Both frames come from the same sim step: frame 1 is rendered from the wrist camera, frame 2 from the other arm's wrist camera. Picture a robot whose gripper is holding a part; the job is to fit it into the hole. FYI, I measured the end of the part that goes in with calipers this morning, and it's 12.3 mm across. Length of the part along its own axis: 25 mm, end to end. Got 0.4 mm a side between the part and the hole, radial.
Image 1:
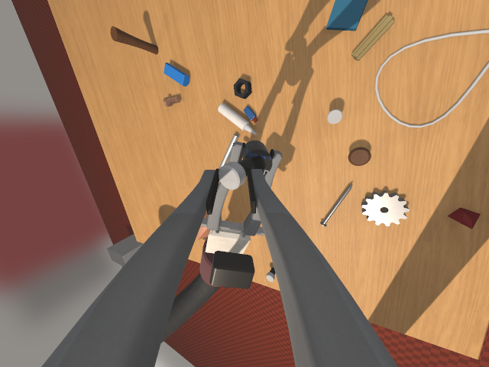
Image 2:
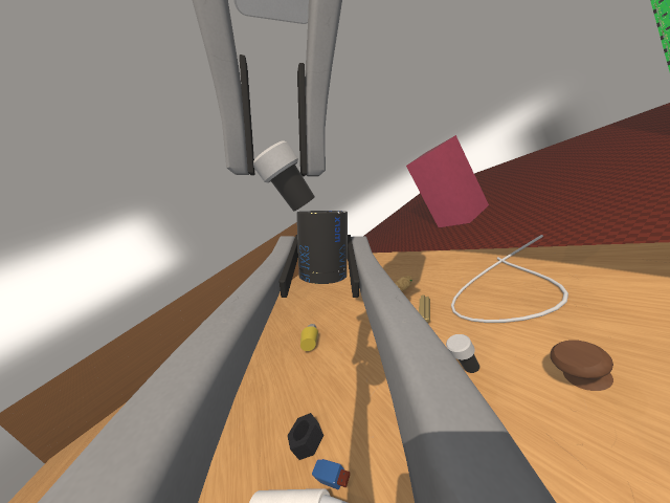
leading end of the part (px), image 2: [304, 204]
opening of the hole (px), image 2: [322, 211]
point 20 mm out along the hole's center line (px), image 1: [261, 175]
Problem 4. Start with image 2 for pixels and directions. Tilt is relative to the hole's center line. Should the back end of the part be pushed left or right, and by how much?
Right, 33°
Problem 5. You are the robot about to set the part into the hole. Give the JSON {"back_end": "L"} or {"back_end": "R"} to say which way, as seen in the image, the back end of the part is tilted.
{"back_end": "L"}
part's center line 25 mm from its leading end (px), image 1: [227, 178]
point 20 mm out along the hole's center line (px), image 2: [321, 164]
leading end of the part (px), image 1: [247, 165]
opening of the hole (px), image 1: [257, 164]
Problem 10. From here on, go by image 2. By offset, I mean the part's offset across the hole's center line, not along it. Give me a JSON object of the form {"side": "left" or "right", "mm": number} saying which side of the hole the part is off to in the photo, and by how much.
{"side": "left", "mm": 8}
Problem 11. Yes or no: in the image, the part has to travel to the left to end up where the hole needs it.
No
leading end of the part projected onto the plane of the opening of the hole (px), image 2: [304, 211]
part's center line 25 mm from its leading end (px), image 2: [268, 152]
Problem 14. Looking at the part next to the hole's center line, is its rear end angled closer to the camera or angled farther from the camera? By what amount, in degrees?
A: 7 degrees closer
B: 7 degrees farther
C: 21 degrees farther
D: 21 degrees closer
A
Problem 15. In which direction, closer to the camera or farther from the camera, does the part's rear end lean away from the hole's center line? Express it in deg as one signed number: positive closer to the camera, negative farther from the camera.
7
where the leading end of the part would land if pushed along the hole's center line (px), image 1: [247, 164]
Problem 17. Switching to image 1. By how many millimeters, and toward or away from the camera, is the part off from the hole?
2 mm toward the camera.
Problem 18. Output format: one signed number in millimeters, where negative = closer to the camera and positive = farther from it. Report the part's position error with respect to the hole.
-2
